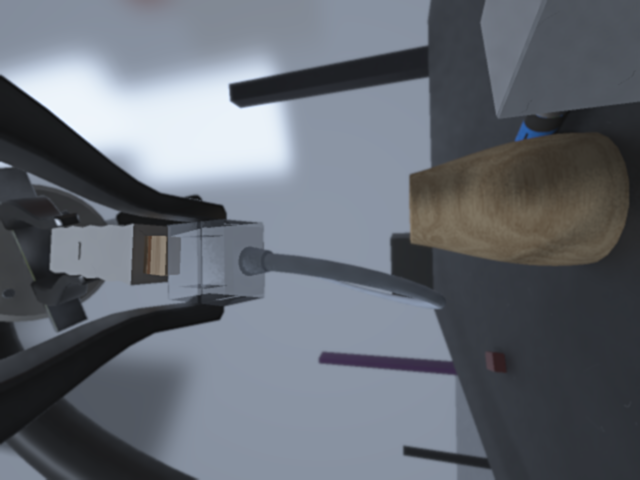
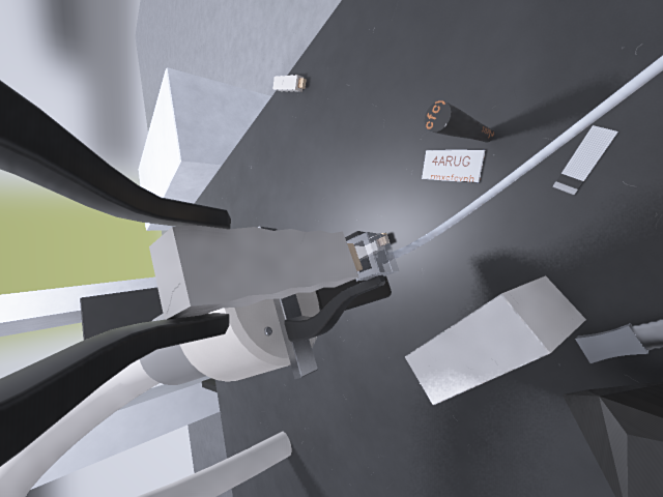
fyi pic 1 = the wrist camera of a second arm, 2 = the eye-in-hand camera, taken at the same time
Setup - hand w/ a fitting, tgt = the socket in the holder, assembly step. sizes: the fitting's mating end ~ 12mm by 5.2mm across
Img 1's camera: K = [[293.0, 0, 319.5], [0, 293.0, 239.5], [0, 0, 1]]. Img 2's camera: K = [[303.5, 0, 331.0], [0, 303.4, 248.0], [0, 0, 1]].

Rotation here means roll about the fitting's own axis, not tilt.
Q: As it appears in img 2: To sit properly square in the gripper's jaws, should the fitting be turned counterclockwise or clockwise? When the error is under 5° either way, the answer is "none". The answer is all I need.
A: Clockwise
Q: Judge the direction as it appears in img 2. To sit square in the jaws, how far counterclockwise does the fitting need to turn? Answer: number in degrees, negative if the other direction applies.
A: -19
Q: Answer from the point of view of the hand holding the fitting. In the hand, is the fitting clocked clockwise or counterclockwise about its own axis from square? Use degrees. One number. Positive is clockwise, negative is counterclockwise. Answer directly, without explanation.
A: -19
